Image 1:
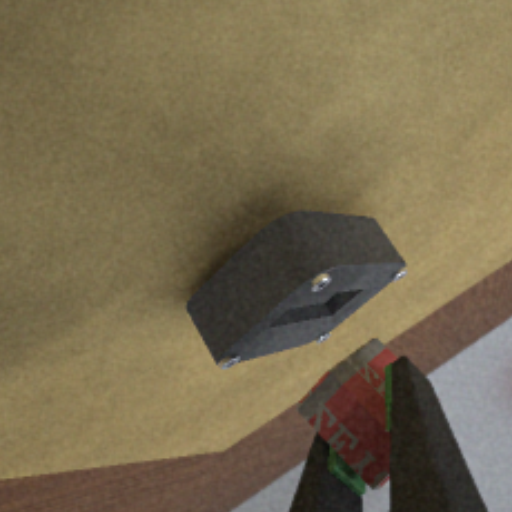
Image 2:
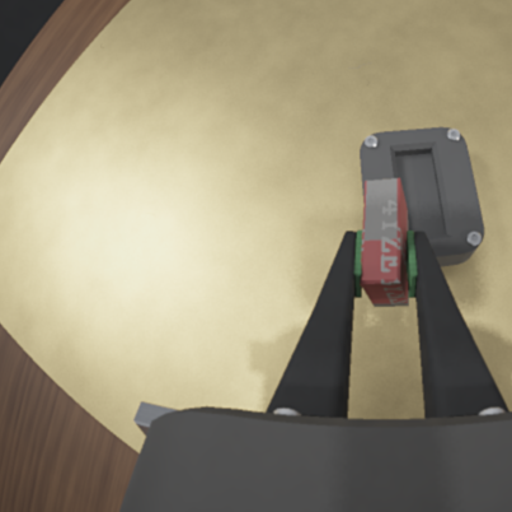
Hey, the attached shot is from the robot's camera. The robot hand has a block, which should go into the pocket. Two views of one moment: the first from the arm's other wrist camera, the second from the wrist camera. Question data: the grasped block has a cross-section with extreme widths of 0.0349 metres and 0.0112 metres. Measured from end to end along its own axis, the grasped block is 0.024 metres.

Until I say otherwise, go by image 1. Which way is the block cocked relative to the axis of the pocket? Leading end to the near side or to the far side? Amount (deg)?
Near side, 4.3 degrees

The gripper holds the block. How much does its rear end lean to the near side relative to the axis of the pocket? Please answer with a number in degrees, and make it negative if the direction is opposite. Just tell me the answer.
-4.3

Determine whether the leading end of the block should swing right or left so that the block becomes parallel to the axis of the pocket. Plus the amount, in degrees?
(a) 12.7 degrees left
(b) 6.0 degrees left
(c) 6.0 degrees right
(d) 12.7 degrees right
d

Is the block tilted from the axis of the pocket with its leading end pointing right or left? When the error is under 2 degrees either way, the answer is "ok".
Left

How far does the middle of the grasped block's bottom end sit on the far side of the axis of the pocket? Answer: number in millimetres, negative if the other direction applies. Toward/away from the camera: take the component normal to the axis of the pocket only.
-37.9

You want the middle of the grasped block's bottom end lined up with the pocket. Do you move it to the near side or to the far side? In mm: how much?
Far side, 37.9 mm

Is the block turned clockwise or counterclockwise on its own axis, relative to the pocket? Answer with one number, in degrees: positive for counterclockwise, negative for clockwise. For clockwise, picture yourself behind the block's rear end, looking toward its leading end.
-6.2

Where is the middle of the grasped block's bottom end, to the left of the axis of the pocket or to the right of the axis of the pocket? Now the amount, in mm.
Left, 3.5 mm

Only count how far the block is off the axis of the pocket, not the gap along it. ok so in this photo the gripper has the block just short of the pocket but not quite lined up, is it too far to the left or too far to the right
too far to the left
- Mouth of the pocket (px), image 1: (320, 311)
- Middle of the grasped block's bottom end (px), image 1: (338, 367)
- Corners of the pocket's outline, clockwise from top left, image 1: (260, 336), (301, 301), (370, 291), (335, 320)
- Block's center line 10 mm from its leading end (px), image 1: (369, 398)
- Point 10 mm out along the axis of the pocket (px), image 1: (337, 339)
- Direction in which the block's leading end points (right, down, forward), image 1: [-0.72, -0.68, 0.17]
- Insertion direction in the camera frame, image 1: [-0.55, -0.79, 0.28]
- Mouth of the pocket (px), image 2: (420, 189)
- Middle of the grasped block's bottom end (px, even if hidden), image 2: (392, 258)
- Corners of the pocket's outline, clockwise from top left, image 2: (394, 149), (432, 145), (447, 232), (406, 237)
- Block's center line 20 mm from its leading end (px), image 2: (382, 232)
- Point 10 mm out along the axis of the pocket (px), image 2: (422, 179)
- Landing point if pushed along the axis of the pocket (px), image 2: (390, 273)
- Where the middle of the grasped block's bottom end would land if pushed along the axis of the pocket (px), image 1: (289, 287)

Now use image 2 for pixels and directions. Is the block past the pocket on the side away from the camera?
No

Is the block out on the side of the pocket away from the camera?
No

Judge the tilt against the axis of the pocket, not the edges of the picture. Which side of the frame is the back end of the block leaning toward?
Left

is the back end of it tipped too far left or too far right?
left
